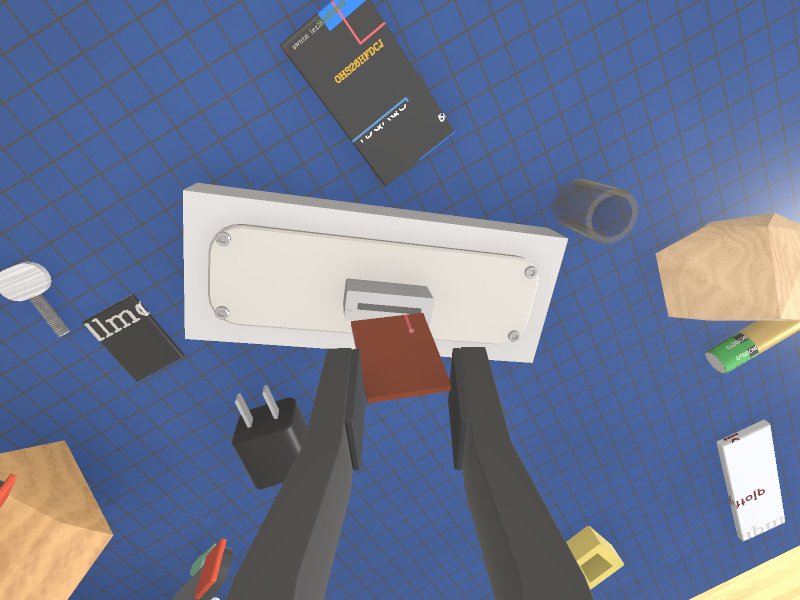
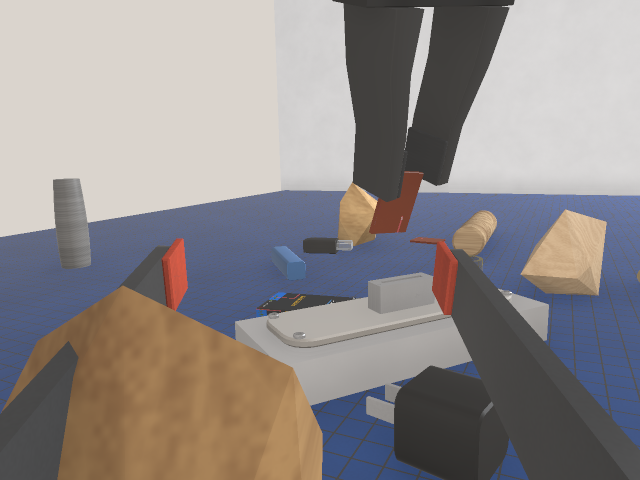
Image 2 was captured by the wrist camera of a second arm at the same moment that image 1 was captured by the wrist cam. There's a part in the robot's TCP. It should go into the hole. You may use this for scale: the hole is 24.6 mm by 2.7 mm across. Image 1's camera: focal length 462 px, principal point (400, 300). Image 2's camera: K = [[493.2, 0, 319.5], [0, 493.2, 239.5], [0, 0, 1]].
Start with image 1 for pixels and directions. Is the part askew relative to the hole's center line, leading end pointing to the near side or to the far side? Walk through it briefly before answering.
Leading end at (387, 318)
30 mm back along its center line: (408, 389)
If it were straight, that would be at (400, 364)
The difference has a component of 29.1 px to the far side
At about 3.12 px/mm, that's 29.1 / 3.12 = 9.3 mm
Its back end leans asin(9.3 / 30) = 18° that way, so its leading end points to the near side
So: near side
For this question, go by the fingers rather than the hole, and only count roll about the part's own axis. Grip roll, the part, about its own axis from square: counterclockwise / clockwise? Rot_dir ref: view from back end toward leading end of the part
clockwise
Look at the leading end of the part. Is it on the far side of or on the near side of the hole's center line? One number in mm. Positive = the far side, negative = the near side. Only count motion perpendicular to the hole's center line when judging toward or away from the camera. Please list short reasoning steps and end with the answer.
Image 1: leading end at (387, 318), hole at (389, 308)
Image 2: leading end at (387, 232), hole at (401, 279)
Let g be the gap along the axis, d the offset away from image 1's camera, and s the offset to the right in image 1
s ≈ -1.8 mm
In image 1 it looks 2.8 mm out along the axis: 0.41 g + 0.91 d + 0.01 s = 2.8
In image 2 it looks 23.3 mm out along the axis: 0.97 g - 0.13 d + 0.22 s = 23.3
Solving: g = 23.4 mm, d = -7.5 mm
So: -7.5
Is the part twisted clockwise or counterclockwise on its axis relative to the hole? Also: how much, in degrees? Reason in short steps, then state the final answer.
Across its leading end, its midline runs from (350, 323) to (422, 314)
Matched to the hole, that would run from (351, 318) to (421, 319)
So it's rolled about 10° counterclockwise
So: 10° counterclockwise
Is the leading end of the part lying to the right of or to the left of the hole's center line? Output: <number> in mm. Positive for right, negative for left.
-1.8
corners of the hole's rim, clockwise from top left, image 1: (357, 302), (421, 308), (420, 314), (357, 309)
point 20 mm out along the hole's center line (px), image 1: (396, 331)
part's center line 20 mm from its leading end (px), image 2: (398, 195)
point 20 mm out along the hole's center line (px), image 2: (402, 240)
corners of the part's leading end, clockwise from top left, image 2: (368, 232), (402, 230), (405, 232), (371, 234)
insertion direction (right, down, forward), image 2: [0.02, 0.98, 0.18]
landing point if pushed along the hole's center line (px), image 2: (387, 277)
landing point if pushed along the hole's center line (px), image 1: (380, 293)
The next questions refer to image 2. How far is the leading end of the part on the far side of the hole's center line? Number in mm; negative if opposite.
2.3
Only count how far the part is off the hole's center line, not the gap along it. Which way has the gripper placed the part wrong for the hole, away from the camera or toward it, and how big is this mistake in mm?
Away from the camera, 2.3 mm.
